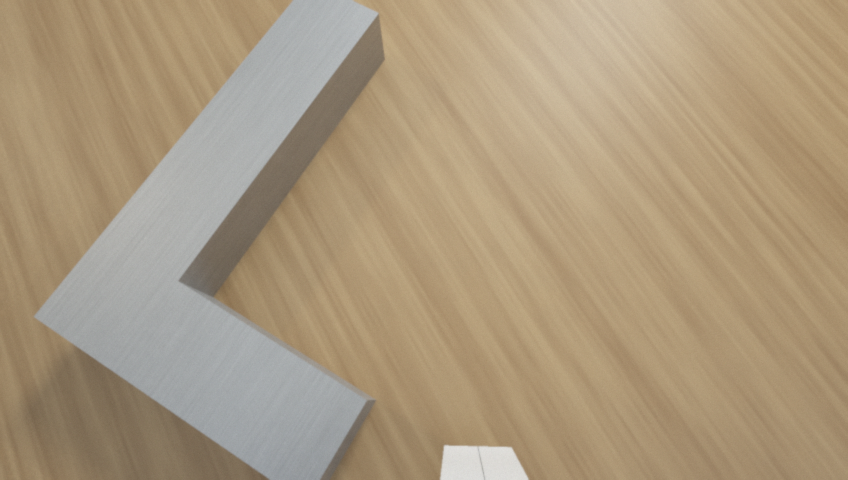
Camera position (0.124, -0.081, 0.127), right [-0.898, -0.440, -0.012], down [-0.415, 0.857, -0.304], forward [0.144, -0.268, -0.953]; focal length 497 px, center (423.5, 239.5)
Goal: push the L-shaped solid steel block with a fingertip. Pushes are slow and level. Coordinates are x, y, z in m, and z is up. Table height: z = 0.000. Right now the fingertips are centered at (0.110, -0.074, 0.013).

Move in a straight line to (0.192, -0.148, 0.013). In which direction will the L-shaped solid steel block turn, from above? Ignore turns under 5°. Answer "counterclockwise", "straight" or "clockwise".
counterclockwise

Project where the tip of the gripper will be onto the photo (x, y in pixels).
(312, 54)

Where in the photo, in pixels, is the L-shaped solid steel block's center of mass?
(242, 230)
